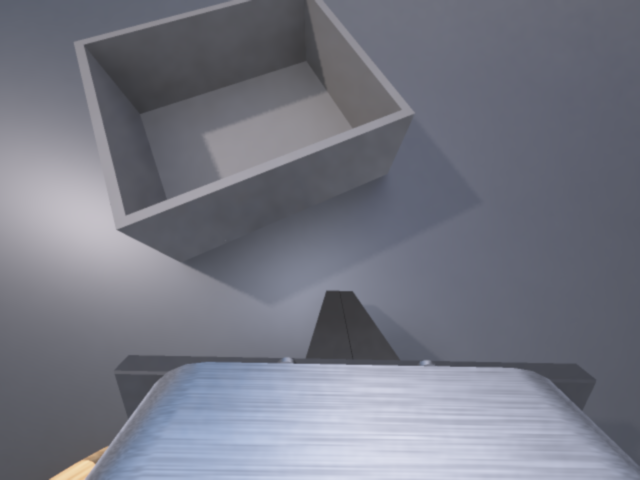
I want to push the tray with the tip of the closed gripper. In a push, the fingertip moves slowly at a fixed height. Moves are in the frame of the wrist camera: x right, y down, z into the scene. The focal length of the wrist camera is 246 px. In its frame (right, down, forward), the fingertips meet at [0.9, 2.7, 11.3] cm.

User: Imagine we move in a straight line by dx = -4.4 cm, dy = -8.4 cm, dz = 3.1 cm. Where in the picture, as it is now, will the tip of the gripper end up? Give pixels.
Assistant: [259, 142]

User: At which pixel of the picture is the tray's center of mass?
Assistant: [250, 123]

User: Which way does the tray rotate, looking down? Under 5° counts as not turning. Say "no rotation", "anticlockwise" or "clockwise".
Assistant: no rotation

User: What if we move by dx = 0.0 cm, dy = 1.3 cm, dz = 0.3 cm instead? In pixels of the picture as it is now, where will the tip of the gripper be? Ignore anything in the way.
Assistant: [339, 323]

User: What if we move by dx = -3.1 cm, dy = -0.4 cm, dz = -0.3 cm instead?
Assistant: [271, 291]

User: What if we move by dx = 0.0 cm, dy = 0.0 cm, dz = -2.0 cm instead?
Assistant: [342, 310]
